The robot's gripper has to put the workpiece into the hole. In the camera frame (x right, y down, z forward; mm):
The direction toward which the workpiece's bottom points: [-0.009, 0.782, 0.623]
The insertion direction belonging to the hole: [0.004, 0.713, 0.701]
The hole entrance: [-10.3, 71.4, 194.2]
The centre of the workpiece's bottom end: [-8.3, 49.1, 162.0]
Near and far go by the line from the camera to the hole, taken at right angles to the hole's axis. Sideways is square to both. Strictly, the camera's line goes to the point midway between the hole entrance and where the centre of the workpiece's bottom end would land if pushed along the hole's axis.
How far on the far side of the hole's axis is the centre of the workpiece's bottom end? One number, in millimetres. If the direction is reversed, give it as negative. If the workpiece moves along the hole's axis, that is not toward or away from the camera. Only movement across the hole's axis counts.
-8

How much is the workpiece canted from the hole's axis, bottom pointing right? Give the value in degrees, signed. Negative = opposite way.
-1

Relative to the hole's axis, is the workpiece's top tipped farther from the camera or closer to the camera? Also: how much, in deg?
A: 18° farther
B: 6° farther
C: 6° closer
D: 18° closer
B

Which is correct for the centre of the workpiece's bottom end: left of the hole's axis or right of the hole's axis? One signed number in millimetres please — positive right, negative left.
1
